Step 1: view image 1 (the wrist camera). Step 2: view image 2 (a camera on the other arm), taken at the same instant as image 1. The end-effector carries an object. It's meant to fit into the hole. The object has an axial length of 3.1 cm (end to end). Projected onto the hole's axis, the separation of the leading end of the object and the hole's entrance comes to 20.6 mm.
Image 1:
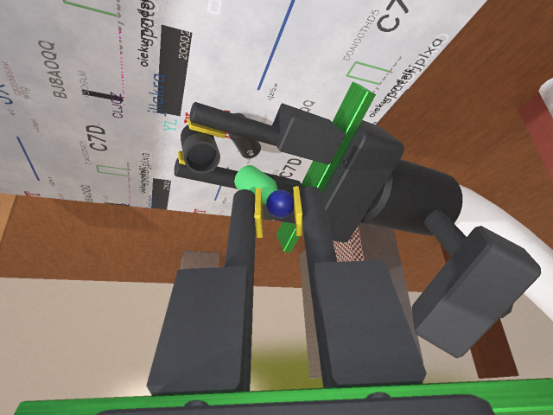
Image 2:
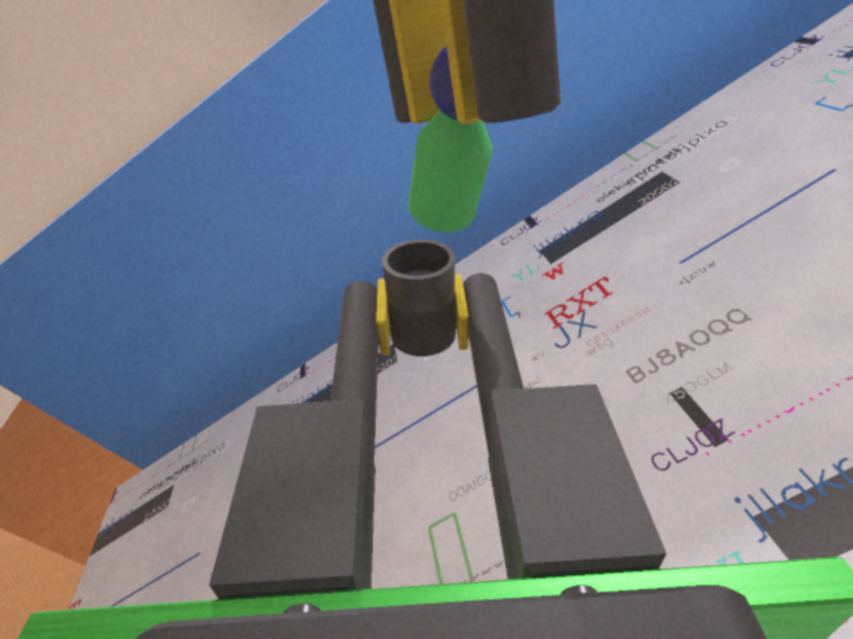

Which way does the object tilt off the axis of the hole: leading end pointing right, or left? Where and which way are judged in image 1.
left
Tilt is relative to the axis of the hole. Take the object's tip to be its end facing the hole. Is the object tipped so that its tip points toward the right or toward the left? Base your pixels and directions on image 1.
Its tip points toward the left.
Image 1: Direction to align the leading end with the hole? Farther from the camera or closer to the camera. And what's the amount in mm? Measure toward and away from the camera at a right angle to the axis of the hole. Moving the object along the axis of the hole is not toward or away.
closer, 5.3 mm
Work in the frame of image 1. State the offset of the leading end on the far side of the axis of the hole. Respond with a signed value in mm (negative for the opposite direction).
+5.3
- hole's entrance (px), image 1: [202, 157]
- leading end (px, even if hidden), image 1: [246, 177]
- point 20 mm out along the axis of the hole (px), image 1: [207, 179]
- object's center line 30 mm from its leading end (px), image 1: [287, 208]
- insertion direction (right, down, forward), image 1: [-0.29, -0.57, 0.77]
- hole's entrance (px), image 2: [418, 258]
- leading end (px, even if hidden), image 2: [441, 209]
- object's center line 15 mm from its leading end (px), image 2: [455, 142]
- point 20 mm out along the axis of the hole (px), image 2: [413, 177]
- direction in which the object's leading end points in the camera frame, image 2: [-0.13, 0.56, 0.82]
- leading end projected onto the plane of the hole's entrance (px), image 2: [444, 298]
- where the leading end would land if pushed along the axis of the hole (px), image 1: [237, 156]
